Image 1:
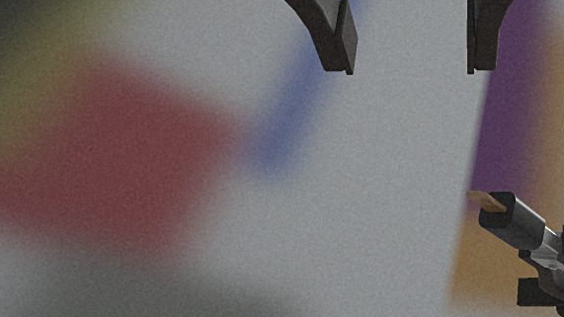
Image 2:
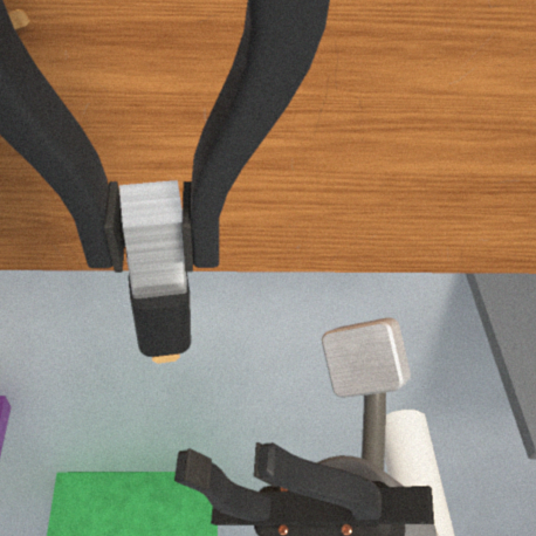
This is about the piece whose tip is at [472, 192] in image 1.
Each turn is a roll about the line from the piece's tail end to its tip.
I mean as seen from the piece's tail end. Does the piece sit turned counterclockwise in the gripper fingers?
yes
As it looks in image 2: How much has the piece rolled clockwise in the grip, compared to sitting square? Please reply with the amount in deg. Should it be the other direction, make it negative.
-8
